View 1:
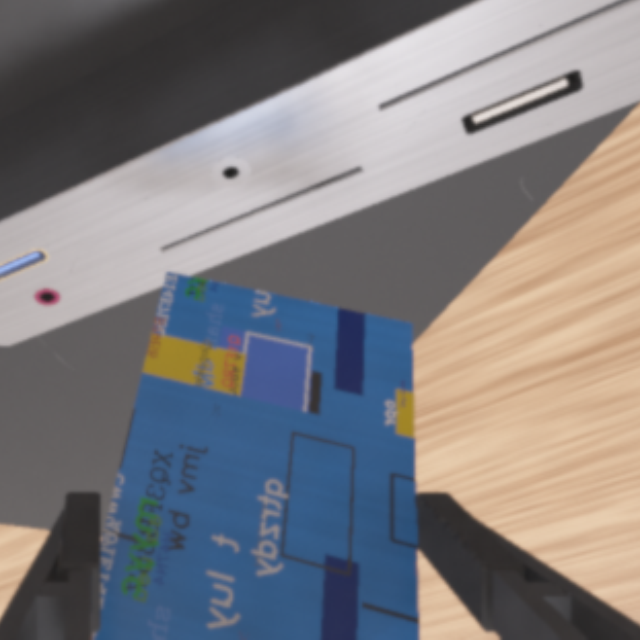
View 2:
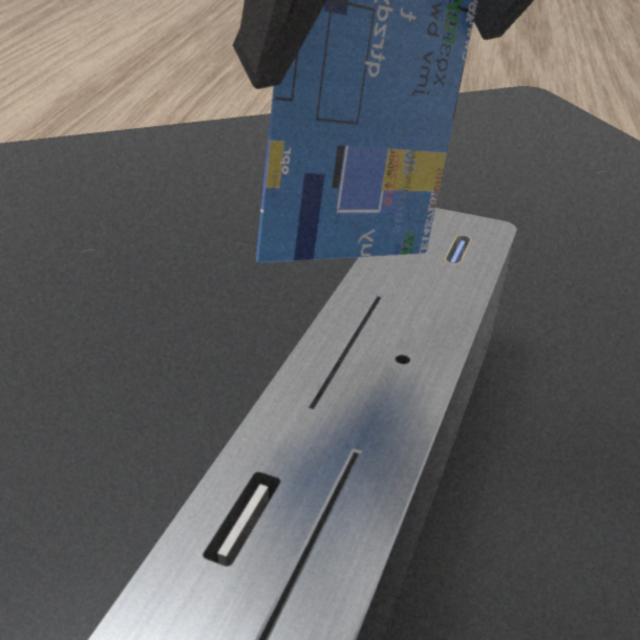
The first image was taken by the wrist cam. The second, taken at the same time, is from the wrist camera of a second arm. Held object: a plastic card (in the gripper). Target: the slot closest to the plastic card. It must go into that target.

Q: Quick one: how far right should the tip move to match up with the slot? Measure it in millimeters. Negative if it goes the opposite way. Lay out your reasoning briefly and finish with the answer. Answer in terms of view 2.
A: Tip at x=348, y=257, slot at x=348, y=345
Gap along the axis ≈ 27.5 mm
Pushed straight in, it lands at x=342, y=347
Its miss has a component of 5.5 px left
Scale that way ≈ 3.71 px/mm
Offset = 5.5 / 3.71 = 1.5 mm
Answer: 1.5
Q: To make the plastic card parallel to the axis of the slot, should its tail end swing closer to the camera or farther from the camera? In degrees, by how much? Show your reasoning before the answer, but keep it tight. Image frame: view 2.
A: If it were straight, the plastic card would be seen about 60° from end-on
It's seen about 77° from end-on
Its tail end leans 77 - 60 = 17° farther from the camera, so its tip points closer to the camera
Answer: 17 degrees closer
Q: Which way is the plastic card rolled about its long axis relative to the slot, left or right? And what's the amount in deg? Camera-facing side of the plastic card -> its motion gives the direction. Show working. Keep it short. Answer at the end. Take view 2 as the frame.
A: Across its tip, its midline runs from x=262, y=262 to x=421, y=253
Matched to the slot, that would run from x=311, y=278 to x=377, y=241
So it's rolled about 31° left
Answer: 31 degrees left
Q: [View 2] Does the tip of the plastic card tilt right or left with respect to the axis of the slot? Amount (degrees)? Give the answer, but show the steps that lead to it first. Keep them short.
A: Tip at x=348, y=257
50 mm back along its center line: x=385, y=25
If it were straight, that would be at x=364, y=30
The difference has a component of 21.1 px right
At about 4.92 px/mm, that's 21.1 / 4.92 = 4.3 mm
Its tail end leans asin(4.3 / 50) = 5° that way, so its tip points left
Answer: 5 degrees left
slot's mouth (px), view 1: x=256, y=211
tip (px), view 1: x=285, y=296
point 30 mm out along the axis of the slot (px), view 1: x=279, y=305
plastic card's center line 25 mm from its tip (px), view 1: x=273, y=402
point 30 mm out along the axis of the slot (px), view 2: x=355, y=246
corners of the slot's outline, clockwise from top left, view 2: x=376, y=296, x=380, y=297, x=314, y=405, x=309, y=403
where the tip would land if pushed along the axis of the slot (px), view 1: x=263, y=211
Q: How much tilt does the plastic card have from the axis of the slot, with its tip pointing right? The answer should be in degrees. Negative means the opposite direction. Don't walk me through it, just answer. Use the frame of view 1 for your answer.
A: 17
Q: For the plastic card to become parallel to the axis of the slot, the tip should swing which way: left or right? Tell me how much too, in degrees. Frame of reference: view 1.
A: 17 degrees left
